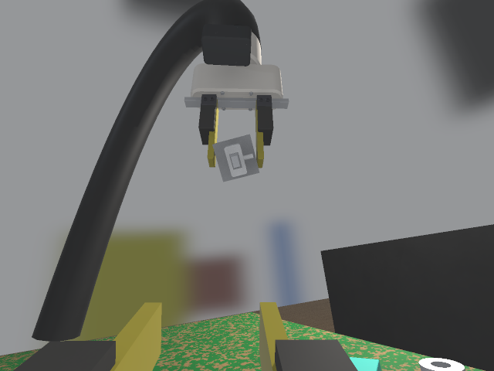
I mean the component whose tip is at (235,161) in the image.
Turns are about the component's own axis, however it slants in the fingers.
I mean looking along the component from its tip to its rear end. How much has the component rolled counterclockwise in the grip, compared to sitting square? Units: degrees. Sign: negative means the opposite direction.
15
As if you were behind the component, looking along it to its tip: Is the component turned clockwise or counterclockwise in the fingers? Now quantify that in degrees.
clockwise, 15 degrees
